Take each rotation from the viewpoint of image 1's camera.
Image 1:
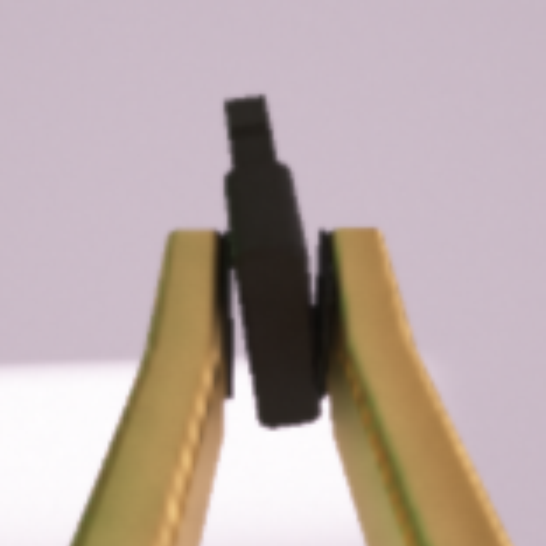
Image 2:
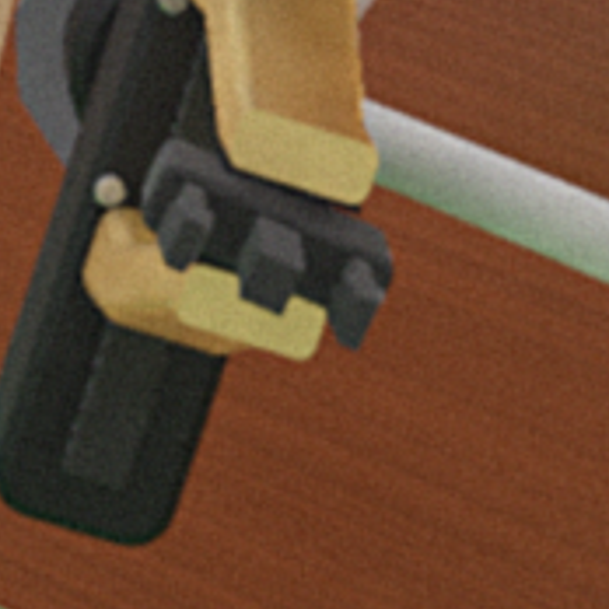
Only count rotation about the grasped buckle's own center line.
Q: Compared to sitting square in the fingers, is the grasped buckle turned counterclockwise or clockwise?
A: Counterclockwise

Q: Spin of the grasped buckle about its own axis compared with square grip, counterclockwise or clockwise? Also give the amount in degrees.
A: Counterclockwise, 6.2 degrees
